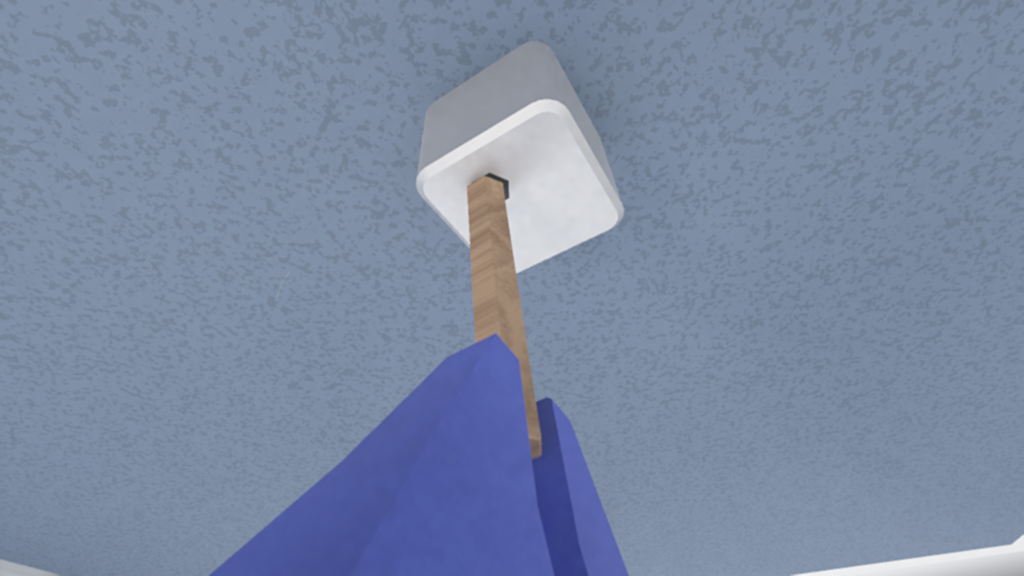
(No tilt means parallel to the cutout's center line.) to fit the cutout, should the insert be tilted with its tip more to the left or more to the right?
right
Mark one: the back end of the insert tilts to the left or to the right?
right
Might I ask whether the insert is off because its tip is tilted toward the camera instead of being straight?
No
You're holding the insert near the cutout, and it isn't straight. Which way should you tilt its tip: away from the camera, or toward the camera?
toward
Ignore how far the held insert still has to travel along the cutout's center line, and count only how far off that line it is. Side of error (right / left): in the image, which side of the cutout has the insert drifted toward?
Left
